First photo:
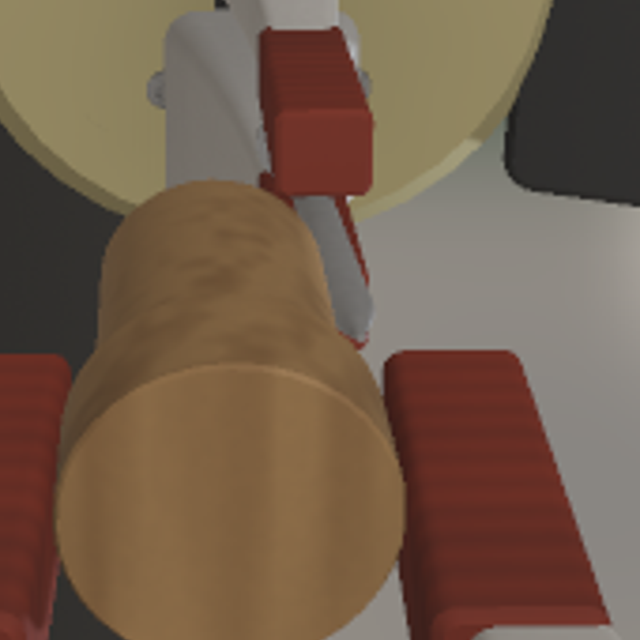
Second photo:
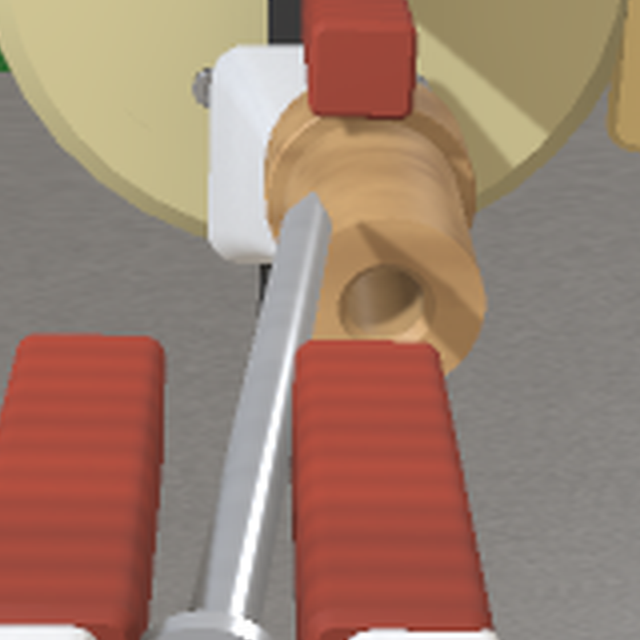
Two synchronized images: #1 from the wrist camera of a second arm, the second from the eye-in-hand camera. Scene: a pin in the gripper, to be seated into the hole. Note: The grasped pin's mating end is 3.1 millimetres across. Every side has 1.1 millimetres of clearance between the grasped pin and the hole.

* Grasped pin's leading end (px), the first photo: (361, 338)
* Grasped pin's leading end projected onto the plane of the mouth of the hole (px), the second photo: (312, 179)
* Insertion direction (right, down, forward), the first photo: [0.05, 0.32, -0.94]
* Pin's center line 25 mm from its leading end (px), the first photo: (318, 217)

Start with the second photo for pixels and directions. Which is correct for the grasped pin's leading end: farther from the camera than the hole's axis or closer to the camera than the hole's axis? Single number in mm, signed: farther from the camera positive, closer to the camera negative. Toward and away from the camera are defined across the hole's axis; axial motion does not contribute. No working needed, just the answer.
-10

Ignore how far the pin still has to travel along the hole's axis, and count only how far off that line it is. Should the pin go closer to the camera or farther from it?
Farther
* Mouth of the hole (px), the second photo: (387, 308)
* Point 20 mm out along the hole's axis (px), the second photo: (411, 474)

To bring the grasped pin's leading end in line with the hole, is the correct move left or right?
Right

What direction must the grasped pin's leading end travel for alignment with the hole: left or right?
Right
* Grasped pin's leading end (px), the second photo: (313, 194)
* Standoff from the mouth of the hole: 2 mm
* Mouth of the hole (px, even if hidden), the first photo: (212, 282)

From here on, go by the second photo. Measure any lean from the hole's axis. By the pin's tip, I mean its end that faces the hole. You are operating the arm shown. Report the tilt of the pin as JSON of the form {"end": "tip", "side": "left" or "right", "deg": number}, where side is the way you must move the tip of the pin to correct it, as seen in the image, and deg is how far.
{"end": "tip", "side": "left", "deg": 7}

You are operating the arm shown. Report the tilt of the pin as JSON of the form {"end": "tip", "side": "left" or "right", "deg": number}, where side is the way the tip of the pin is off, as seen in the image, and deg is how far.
{"end": "tip", "side": "right", "deg": 7}
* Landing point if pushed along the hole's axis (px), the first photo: (365, 357)
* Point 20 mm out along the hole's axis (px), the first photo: (202, 155)
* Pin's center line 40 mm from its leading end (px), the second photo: (232, 581)
